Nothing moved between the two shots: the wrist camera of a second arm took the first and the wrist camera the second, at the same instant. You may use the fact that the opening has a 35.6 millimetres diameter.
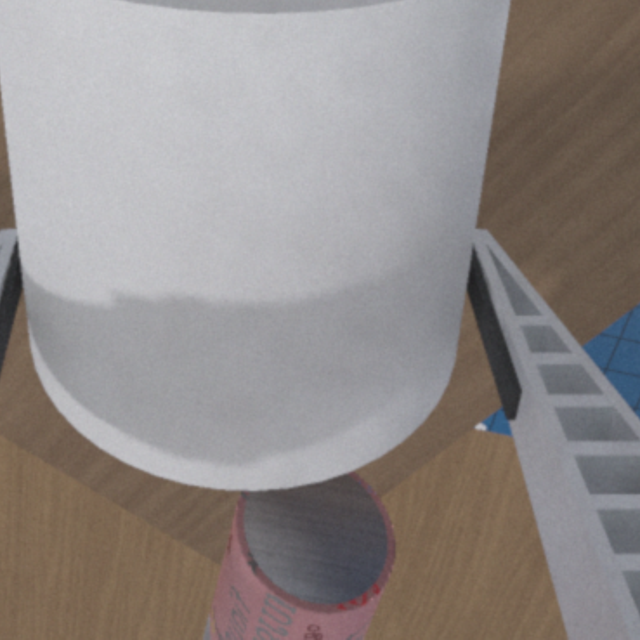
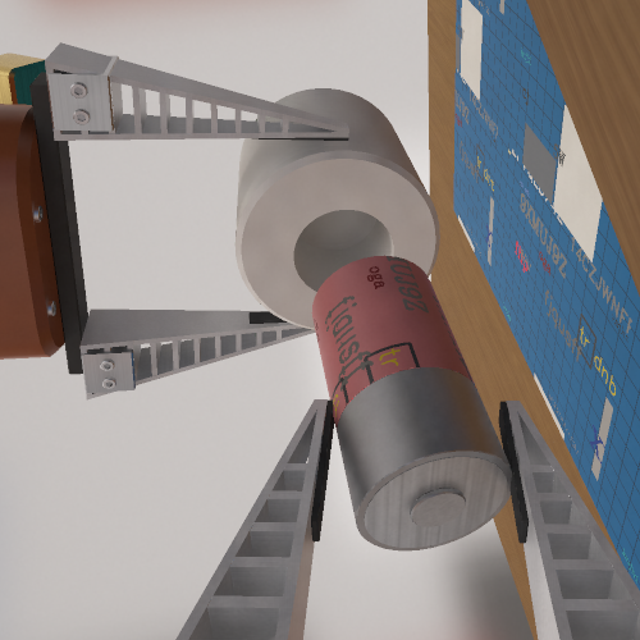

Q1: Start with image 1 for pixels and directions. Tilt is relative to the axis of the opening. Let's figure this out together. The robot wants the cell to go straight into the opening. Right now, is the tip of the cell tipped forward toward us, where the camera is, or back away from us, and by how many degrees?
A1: Forward toward us, 4 degrees.
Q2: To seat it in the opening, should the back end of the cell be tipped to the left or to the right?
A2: right
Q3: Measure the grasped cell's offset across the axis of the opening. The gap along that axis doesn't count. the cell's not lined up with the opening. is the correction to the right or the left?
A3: to the left
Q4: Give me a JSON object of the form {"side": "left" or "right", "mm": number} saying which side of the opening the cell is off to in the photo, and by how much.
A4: {"side": "right", "mm": 18}
